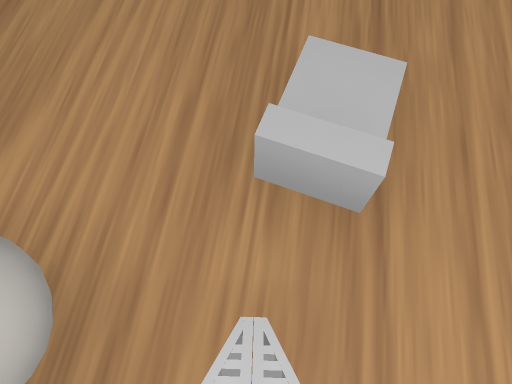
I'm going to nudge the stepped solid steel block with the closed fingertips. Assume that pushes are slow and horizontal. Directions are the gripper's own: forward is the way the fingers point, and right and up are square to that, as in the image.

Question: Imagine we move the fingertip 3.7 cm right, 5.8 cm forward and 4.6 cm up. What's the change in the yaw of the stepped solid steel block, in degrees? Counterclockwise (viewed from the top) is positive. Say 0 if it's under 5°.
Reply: 11

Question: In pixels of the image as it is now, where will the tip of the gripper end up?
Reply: (347, 145)

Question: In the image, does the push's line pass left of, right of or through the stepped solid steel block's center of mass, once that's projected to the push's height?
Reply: Right of it

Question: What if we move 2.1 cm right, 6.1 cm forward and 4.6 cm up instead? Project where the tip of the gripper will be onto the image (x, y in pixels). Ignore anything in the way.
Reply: (308, 143)

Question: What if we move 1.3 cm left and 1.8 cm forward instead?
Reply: (220, 294)
